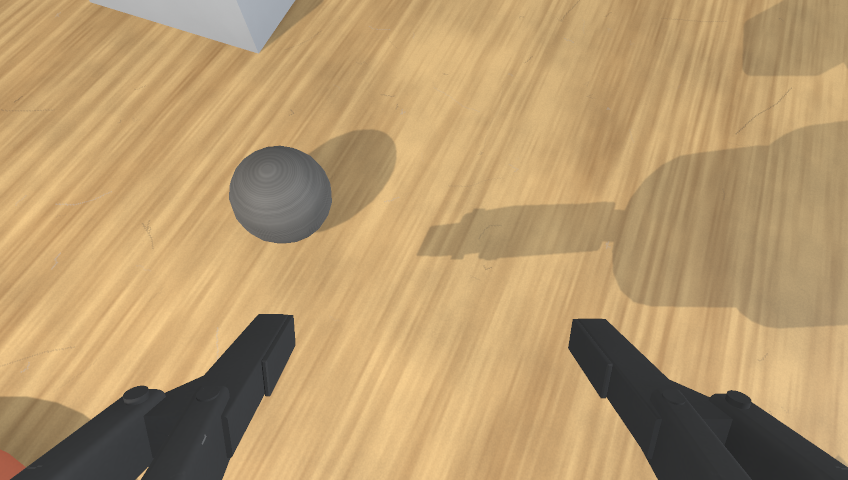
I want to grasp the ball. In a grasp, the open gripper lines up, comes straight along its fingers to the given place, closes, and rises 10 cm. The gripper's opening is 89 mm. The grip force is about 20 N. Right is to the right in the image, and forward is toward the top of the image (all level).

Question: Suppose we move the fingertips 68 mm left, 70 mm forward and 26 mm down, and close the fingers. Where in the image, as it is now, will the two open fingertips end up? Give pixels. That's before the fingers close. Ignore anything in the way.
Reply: (173, 178) and (377, 184)

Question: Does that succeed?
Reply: Yes.
